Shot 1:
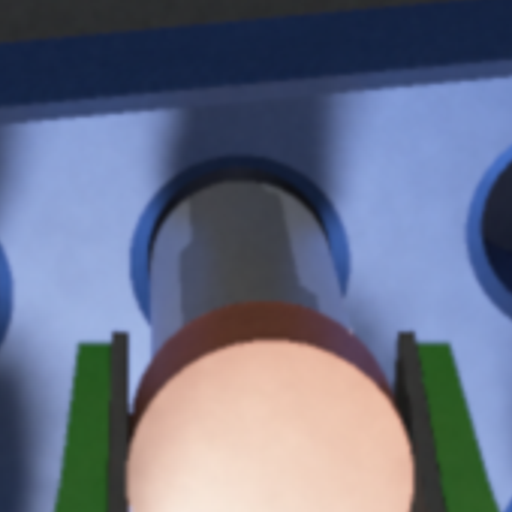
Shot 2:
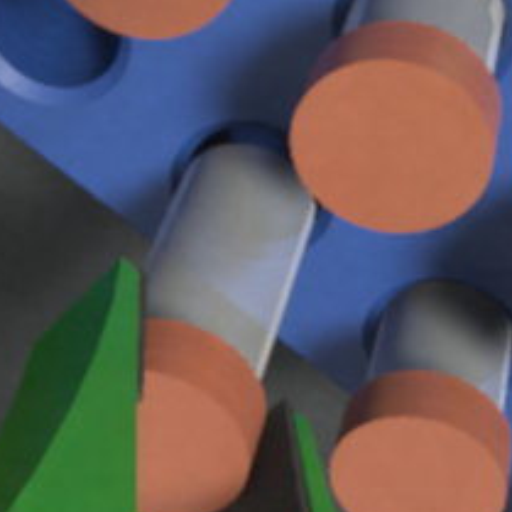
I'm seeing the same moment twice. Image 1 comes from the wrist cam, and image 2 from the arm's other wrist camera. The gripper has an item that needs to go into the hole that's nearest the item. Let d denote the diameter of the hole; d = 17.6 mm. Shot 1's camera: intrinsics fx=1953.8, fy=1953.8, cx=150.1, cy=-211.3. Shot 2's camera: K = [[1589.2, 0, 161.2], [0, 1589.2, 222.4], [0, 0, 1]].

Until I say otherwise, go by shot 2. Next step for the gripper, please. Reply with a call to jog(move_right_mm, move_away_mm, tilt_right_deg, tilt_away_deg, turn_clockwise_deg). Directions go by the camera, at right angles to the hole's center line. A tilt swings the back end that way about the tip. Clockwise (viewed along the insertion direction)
jog(0.1, -0.1, 0, 0, 0)
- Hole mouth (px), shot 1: [239, 263]
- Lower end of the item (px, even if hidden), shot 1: [240, 265]
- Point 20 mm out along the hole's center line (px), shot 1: [250, 341]
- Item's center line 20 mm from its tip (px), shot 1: [251, 344]
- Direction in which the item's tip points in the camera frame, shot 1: [0.00, -0.09, 1.00]
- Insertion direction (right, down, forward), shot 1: [0.00, -0.09, 1.00]
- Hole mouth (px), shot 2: [251, 192]
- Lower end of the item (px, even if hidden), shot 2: [248, 197]
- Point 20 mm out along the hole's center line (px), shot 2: [213, 288]
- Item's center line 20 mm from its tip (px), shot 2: [210, 294]
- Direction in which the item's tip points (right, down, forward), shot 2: [0.26, -0.56, 0.78]
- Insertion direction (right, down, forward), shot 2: [0.26, -0.56, 0.78]
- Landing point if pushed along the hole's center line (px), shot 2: [250, 193]
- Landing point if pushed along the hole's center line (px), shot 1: [239, 262]
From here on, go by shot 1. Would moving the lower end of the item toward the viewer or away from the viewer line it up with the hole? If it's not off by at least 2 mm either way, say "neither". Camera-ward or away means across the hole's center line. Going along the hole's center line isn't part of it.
neither
